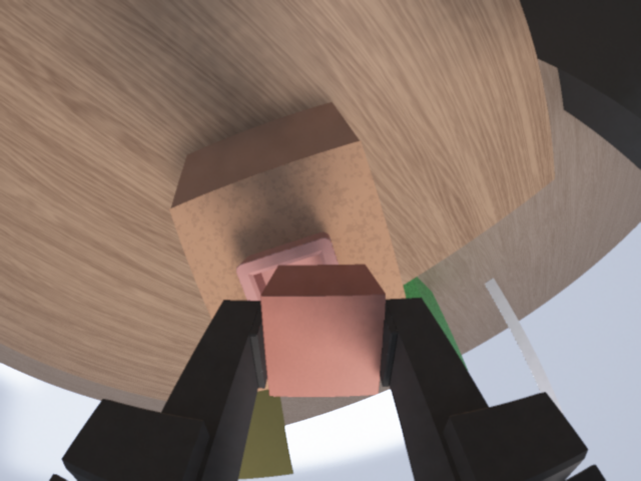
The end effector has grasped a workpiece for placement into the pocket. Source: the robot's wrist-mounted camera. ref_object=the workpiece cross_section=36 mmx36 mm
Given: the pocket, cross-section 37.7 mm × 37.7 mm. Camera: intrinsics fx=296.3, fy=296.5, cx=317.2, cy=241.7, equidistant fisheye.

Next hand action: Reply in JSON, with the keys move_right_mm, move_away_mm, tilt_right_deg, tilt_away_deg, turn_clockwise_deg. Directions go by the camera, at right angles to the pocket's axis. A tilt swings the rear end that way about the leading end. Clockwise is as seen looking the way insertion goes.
{"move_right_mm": -12.3, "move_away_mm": 9.7, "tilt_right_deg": 0, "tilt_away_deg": 1, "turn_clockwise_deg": -17}

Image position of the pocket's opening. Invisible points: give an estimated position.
(296, 297)

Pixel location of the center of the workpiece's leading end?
(322, 305)

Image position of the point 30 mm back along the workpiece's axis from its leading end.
(323, 336)

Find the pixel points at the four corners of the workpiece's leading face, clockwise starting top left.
(278, 264), (365, 264), (362, 341), (282, 342)

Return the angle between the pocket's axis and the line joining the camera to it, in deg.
21°

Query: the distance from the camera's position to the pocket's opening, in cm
16.1 cm

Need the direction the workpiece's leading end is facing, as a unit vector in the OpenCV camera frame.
[0.00, -0.15, 0.99]

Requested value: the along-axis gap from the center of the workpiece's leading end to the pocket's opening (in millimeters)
32 mm

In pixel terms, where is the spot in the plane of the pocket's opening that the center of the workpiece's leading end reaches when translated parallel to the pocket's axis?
(321, 282)

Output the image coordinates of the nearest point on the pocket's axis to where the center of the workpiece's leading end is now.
(292, 323)
